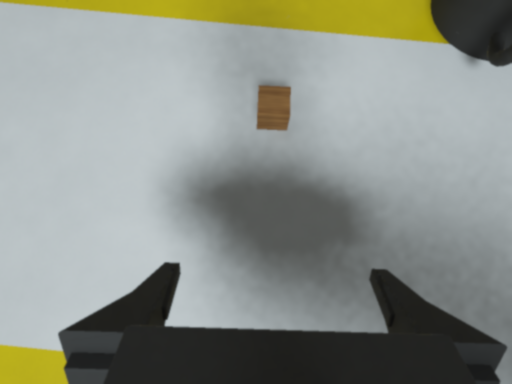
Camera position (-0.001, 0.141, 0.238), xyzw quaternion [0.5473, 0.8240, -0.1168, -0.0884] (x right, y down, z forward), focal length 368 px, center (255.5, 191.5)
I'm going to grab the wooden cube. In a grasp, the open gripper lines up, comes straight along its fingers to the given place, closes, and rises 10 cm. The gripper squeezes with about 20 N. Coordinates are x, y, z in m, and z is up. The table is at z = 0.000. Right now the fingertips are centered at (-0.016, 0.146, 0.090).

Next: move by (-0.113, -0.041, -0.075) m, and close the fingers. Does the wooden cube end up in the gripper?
Yes.

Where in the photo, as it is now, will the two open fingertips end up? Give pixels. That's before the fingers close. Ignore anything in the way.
(218, 99) and (327, 103)

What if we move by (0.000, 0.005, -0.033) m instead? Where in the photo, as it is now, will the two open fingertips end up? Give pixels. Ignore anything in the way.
(201, 278) and (357, 283)

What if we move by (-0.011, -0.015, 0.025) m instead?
(142, 212) and (360, 219)
